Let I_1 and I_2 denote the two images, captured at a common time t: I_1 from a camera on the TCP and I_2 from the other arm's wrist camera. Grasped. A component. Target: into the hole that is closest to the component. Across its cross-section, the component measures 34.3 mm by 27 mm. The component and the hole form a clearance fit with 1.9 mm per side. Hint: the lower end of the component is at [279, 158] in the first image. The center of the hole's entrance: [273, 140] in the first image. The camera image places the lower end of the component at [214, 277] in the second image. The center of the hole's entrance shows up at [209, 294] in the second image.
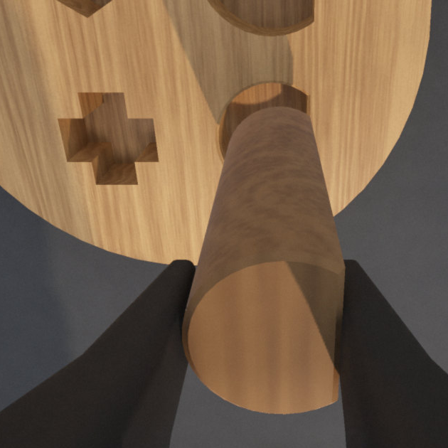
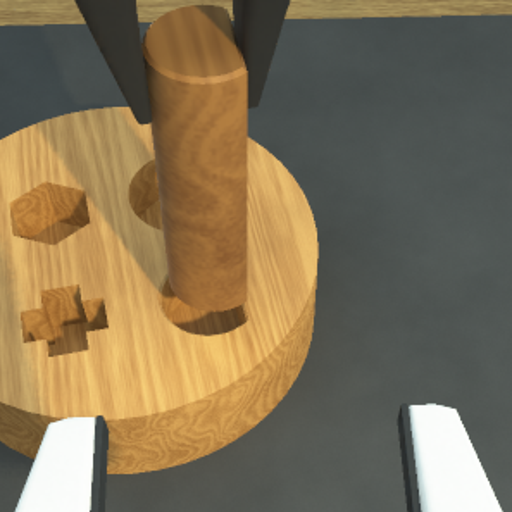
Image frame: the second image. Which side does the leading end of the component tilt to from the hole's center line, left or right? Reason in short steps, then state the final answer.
Leading end at [214, 277]
50 mm back along its center line: [209, 175]
If it were straight, that would be at [205, 177]
The difference has a component of 4.4 px right
At about 3.05 px/mm, that's 4.4 / 3.05 = 1.4 mm
Its rear end leans asin(1.4 / 50) = 2° that way, so its leading end points left
Final answer: left
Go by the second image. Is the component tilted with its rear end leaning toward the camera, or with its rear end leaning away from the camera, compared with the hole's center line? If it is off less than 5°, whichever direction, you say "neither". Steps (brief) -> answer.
Leading end at [214, 277]
50 mm back along its center line: [209, 175]
If it were straight, that would be at [205, 177]
The difference has a component of 1.3 px away from the camera
At about 2.2 px/mm, that's 1.3 / 2.2 = 0.6 mm
Its rear end leans asin(0.6 / 50) = 1° that way, so its leading end points toward the camera
Final answer: neither
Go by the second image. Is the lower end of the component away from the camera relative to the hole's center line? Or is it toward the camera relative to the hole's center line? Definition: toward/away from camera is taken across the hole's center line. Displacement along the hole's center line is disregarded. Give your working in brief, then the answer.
The second image: leading end at [214, 277], hole at [209, 294]
The first image: leading end at [279, 158], hole at [273, 140]
Let g be the gap along the axis, d the offset away from the second image's camera, and s the offset to the right in the second image
s ≈ 2.7 mm
In the second image it looks 5.9 mm out along the axis: 0.64 g + 0.77 d = 5.9
In the first image it looks 5.5 mm out along the axis: 0.29 g - 0.96 d - 0.01 s = 5.5
Solving: g = 11.8 mm, d = -2.2 mm
Final answer: toward
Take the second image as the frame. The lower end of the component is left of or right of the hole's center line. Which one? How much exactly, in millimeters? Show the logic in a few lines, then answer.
Leading end at [214, 277], hole at [209, 294]
Gap along the axis ≈ 12.0 mm
Pushed straight in, it lands at [216, 298]
Its miss has a component of 6.8 px right
Scale that way ≈ 2.56 px/mm
Offset = 6.8 / 2.56 = 2.7 mm
Final answer: right, 2.7 mm
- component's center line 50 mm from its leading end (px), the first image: [280, 222]
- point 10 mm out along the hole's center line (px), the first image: [272, 149]
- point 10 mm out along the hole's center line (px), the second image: [207, 277]
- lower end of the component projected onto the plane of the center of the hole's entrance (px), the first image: [280, 147]
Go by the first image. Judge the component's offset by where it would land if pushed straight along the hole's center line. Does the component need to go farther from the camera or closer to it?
Closer to the camera, by 2.2 mm.
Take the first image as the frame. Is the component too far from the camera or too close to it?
Too far from the camera, by 2.2 mm.
